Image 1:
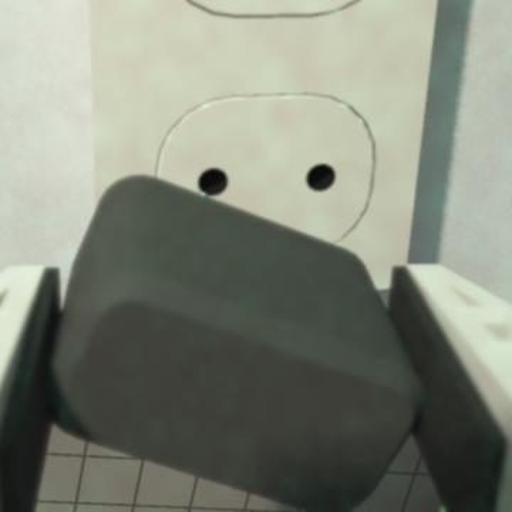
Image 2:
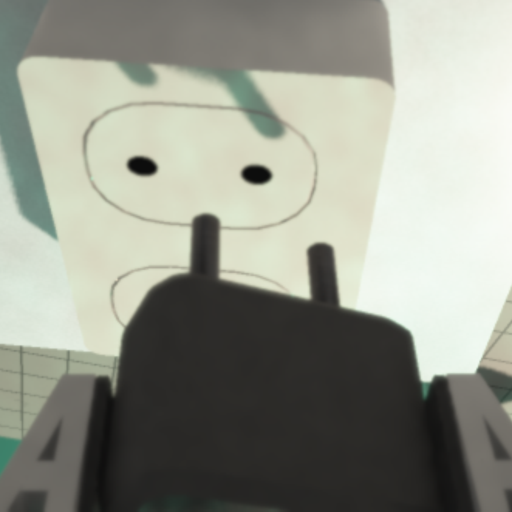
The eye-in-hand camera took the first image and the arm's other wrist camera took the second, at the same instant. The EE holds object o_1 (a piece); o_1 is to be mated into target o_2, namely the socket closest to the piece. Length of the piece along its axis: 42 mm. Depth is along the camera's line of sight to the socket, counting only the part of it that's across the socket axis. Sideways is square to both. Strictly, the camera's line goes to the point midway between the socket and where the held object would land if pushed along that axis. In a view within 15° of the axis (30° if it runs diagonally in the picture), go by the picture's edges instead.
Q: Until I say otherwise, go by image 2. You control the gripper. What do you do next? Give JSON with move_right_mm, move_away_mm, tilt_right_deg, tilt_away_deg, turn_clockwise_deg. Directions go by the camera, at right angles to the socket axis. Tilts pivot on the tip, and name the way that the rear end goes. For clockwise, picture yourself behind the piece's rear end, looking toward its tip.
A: {"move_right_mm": -11.5, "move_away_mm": 1.3, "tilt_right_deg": -5, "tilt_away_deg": 1, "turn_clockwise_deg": -22}
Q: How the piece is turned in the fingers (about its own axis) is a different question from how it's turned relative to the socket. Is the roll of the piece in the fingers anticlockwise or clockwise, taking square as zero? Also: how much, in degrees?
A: clockwise, 22°
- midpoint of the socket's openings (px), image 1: (267, 179)
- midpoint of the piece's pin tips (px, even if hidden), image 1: (211, 217)
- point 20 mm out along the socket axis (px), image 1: (298, 237)
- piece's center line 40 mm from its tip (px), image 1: (236, 402)
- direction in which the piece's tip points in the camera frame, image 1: [-0.02, -0.30, 0.95]
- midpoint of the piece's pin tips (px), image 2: (264, 234)
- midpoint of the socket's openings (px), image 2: (199, 170)
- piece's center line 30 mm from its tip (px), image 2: (271, 435)
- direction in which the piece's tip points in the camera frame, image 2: [-0.01, -0.65, 0.76]
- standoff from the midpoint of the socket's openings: 12 mm
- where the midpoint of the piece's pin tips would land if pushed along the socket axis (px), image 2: (269, 174)
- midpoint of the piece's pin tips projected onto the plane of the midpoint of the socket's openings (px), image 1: (200, 184)
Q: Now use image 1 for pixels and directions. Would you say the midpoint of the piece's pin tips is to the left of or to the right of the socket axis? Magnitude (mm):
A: left, 11 mm
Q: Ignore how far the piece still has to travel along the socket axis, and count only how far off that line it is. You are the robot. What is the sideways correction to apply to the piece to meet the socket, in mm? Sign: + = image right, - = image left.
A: +11 mm
